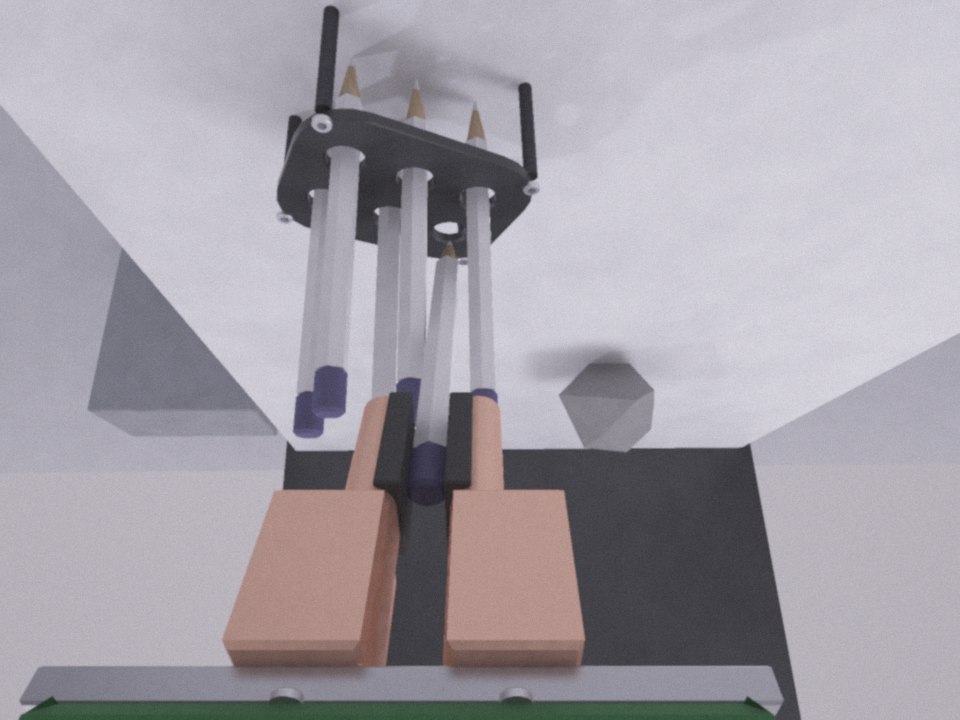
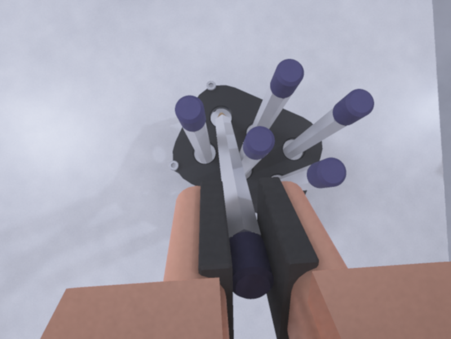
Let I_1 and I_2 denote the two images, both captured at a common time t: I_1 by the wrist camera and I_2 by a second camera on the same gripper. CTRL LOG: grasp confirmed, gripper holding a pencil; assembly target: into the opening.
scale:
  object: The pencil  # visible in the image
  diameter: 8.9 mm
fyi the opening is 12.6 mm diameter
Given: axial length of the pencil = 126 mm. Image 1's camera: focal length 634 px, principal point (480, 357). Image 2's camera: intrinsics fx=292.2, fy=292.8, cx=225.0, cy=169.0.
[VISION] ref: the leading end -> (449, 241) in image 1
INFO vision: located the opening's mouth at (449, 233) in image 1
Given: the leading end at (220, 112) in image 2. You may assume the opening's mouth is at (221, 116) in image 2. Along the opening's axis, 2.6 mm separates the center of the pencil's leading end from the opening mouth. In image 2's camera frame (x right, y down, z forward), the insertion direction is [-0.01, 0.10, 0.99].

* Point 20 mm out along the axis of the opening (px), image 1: (450, 280)
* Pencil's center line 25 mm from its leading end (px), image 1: (447, 273)
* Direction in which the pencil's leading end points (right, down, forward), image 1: [0.00, -0.58, 0.81]
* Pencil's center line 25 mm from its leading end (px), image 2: (223, 125)
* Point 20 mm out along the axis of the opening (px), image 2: (221, 106)
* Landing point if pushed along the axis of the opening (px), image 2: (220, 113)
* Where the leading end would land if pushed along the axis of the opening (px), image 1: (449, 236)
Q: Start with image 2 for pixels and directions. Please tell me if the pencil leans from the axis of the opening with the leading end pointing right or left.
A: Left
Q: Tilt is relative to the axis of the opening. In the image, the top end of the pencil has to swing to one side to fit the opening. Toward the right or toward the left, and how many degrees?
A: Toward the left, 3°
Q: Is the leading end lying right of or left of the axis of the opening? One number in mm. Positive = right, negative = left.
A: 0
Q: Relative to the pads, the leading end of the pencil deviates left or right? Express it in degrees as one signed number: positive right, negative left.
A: 0
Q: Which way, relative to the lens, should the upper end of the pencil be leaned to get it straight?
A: Away from the lens
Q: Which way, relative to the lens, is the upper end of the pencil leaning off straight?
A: Toward the lens
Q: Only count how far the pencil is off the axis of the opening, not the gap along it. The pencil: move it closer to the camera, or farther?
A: Closer
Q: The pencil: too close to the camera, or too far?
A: Too far
